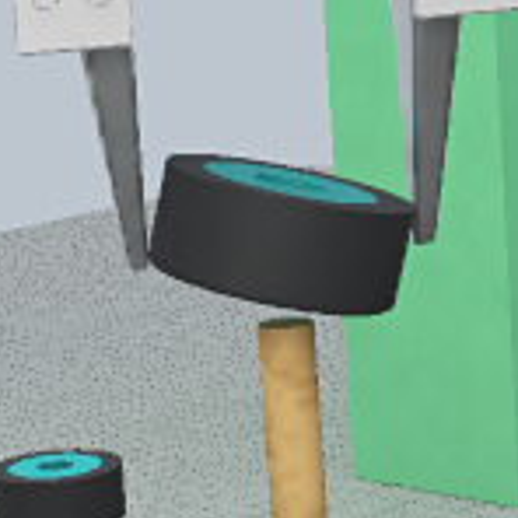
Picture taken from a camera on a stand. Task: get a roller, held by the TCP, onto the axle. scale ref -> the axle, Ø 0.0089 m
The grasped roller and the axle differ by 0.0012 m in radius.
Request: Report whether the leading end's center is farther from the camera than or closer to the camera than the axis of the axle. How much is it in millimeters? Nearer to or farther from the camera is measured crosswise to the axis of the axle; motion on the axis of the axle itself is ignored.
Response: Unclear from this view: probably between 7.0 mm closer and 5.0 mm farther. I'd look again from closer, or from another side.
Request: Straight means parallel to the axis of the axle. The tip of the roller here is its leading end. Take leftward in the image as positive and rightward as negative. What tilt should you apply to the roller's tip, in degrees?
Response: -15.7°
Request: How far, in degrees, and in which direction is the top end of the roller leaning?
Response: 15.7° to the right
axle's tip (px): [285, 322]
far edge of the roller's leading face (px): [267, 262]
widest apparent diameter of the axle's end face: 57 px
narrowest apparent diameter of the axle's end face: 11 px
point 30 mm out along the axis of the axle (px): [272, 133]
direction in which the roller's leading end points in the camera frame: [-0.18, 0.96, 0.23]
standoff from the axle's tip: 5.9 mm
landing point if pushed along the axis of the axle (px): [272, 320]
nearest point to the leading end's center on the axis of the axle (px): [283, 286]
